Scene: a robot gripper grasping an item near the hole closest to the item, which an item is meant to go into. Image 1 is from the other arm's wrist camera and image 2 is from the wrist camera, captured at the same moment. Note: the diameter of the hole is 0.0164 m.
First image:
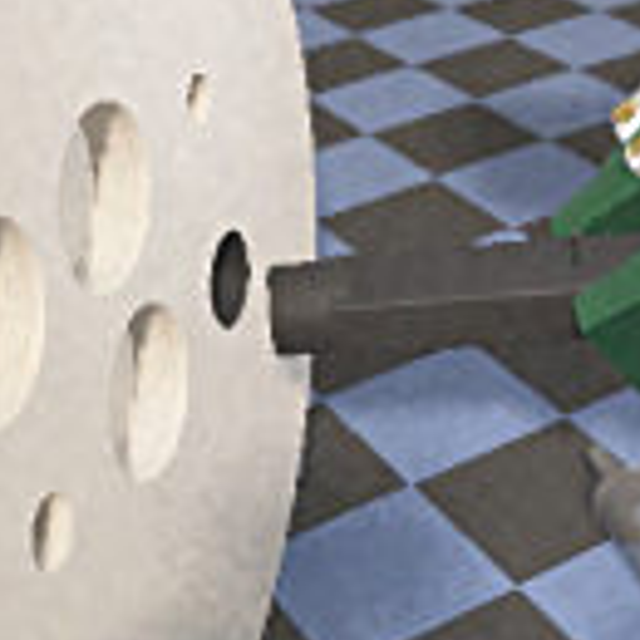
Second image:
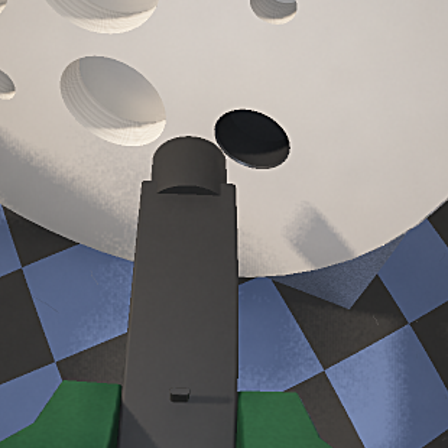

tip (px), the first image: (271, 311)
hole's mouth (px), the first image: (230, 279)
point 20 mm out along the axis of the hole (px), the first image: (340, 285)
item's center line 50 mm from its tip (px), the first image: (576, 287)
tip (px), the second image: (189, 160)
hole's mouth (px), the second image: (251, 140)
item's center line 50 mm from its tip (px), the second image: (179, 404)
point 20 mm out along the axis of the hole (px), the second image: (223, 206)
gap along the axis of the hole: 12 mm
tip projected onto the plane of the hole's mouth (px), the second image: (207, 125)
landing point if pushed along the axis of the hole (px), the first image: (207, 307)
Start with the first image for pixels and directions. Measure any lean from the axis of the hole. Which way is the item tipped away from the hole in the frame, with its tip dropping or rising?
dropping
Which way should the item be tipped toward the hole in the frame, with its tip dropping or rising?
rising
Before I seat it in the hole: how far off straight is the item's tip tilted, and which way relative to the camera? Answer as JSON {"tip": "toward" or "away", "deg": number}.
{"tip": "toward", "deg": 17}
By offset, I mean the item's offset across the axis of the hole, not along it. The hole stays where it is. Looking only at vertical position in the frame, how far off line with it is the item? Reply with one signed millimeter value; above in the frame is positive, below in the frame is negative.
-5 mm
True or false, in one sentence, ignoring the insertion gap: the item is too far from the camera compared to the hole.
False, it is not too far from the camera.
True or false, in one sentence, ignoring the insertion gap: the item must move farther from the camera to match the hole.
True, it must move farther from the camera.
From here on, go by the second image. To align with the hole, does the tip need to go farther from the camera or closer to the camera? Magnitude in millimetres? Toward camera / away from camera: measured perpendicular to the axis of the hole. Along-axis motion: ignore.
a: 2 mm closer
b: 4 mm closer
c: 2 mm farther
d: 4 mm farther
a
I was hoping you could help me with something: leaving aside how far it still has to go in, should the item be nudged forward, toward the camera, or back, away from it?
forward
